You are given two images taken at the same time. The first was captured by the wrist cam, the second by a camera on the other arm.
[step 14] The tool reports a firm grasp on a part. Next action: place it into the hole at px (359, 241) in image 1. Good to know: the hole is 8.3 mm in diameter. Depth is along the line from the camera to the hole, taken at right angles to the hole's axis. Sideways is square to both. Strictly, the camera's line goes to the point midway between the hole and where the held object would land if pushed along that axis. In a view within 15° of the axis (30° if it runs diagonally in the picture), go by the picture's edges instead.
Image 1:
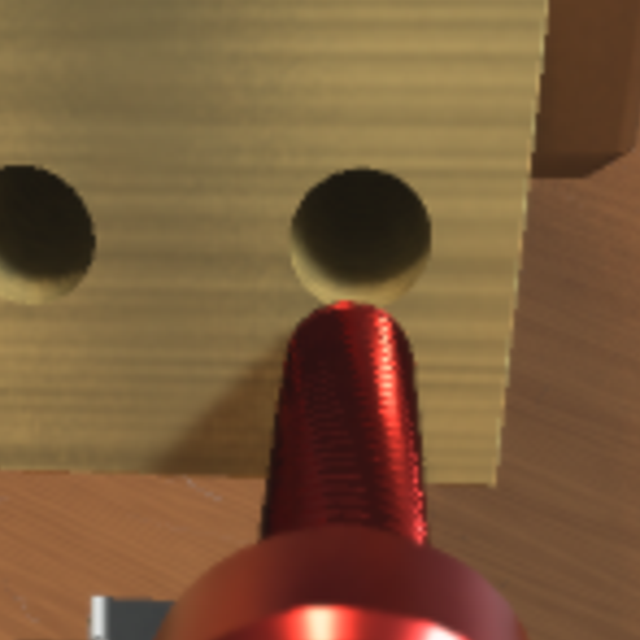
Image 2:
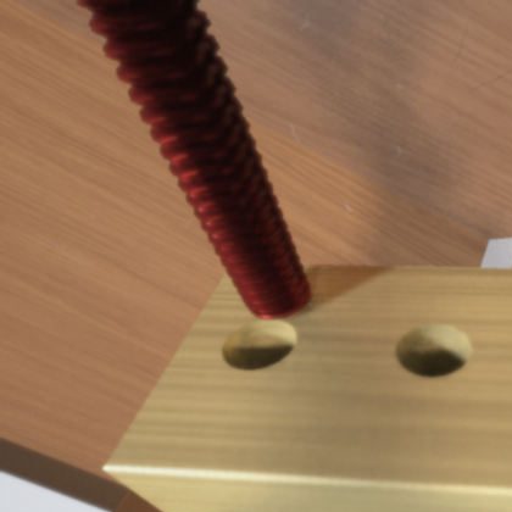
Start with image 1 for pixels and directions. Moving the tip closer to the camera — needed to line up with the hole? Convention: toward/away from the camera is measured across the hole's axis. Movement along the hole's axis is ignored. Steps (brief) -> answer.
Image 1: tip at [348, 362], hole at [359, 241]
Image 2: tip at [280, 299], hole at [259, 343]
Let g be the gap along the axis, d the offset away from image 1's camera, and s the offset to the right in image 1
s ≈ -0.3 mm
In image 1 it looks 7.0 mm out along the axis: 0.31 g + 0.95 d + 0.01 s = 7.0
In image 2 it looks 3.8 mm out along the axis: 0.79 g + 0.49 d + 0.36 s = 3.8
Solving: g = 0.5 mm, d = 7.2 mm
=> Yes
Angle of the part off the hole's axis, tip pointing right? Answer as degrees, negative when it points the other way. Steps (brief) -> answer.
Tip at [348, 362]
30 mm back along its center line: [341, 600]
If it were straight, that would be at [333, 628]
The difference has a component of 7.2 px right
At about 23.03 px/mm, that's 7.2 / 23.03 = 0.3 mm
Its rear end leans asin(0.3 / 30) = 1° that way, so its tip points left
=> -1
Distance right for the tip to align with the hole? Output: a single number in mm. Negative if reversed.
+0.3
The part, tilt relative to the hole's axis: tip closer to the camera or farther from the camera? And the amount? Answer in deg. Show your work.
Tip at [348, 362]
30 mm back along its center line: [341, 600]
If it were straight, that would be at [333, 628]
The difference has a component of 27.9 px closer to the camera
At about 19.53 px/mm, that's 27.9 / 19.53 = 1.4 mm
Its rear end leans asin(1.4 / 30) = 3° that way, so its tip points farther from the camera
=> 3° farther
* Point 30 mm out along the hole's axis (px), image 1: [348, 474]
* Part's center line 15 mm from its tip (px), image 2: [217, 163]
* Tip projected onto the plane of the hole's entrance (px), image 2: [281, 302]
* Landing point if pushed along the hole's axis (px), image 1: [348, 359]
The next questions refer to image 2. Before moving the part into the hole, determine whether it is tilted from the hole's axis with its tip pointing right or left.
Right
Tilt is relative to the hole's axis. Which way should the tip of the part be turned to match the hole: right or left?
Left
